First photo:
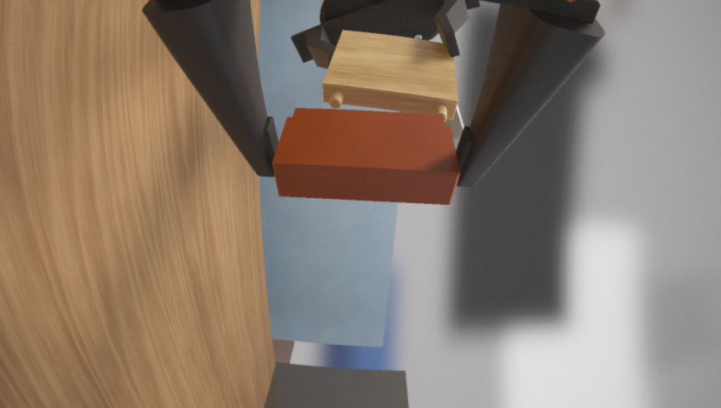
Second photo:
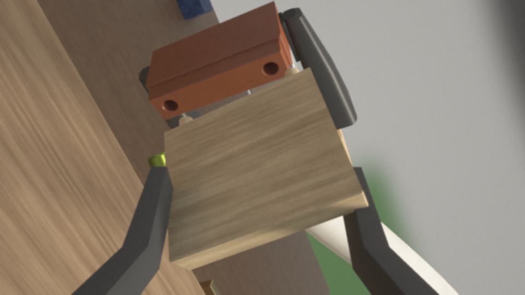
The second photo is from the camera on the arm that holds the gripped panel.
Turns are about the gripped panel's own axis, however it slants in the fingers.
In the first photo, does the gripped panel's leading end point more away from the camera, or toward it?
toward
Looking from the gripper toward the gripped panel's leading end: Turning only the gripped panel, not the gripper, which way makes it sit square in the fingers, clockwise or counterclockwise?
clockwise
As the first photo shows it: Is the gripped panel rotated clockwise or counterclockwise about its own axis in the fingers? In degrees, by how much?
clockwise, 23.4°
